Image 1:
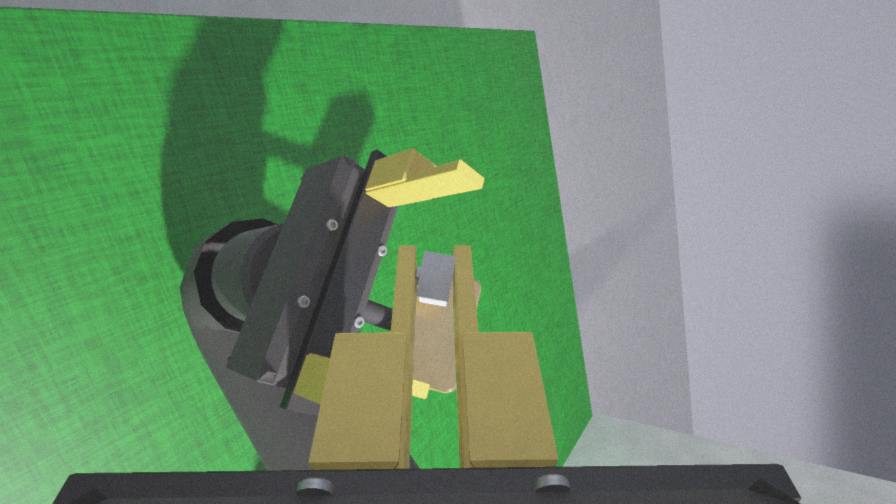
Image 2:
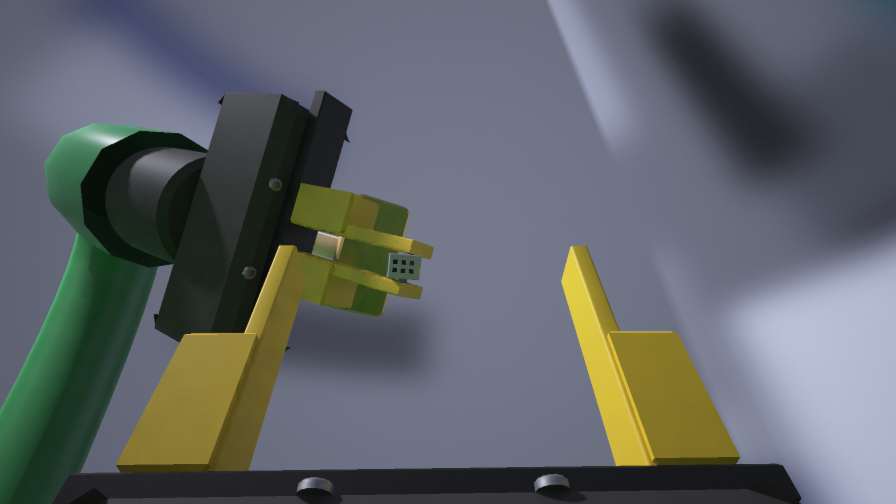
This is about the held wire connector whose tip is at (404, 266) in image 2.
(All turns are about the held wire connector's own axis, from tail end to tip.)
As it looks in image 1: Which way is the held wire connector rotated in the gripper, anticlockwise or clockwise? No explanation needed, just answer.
clockwise

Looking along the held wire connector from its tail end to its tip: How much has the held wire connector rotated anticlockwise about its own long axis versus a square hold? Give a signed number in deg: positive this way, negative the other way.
-10.3

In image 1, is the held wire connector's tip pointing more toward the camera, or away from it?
away

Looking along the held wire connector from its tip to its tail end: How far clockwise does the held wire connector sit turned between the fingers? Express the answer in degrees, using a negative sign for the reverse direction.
-10.3

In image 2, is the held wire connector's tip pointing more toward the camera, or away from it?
toward
